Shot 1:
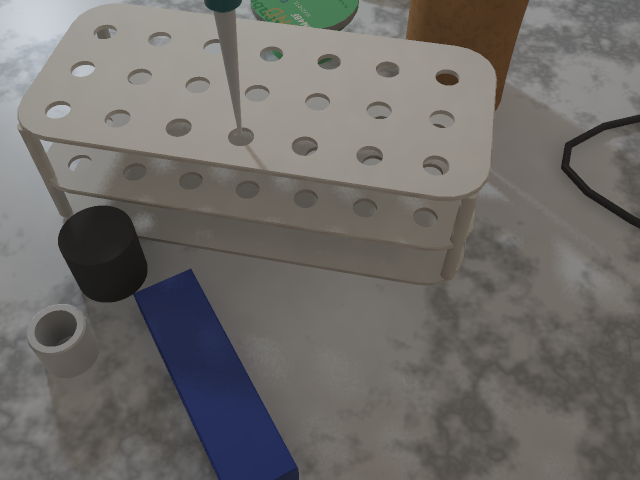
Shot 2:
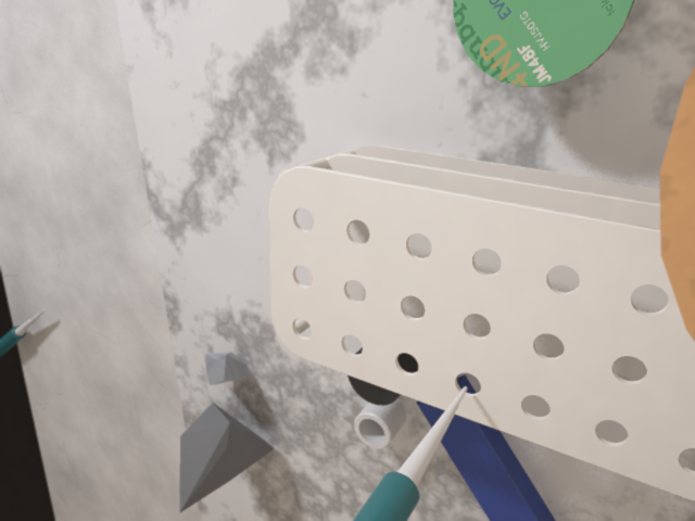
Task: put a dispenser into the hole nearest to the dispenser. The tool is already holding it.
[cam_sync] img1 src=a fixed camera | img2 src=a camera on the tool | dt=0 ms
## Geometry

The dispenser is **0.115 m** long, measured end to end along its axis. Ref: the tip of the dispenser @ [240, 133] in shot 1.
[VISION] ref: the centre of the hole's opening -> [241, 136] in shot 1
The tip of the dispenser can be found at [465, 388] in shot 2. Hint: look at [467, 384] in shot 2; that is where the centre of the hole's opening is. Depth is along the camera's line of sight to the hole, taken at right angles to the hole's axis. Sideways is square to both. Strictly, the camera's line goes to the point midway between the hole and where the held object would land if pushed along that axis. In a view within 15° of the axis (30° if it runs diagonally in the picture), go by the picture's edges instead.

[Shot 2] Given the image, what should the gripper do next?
It's lined up and straight, so guide it straight in.
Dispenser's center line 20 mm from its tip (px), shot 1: [234, 86]
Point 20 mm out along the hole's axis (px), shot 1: [235, 90]
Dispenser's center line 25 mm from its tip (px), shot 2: [437, 432]
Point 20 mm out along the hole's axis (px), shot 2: [446, 418]
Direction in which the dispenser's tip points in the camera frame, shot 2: [0.50, -0.31, 0.81]
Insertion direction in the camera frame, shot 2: [0.49, -0.31, 0.81]
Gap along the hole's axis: 1.8 mm
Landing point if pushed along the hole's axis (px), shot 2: [467, 385]
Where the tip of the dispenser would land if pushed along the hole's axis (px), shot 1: [240, 137]
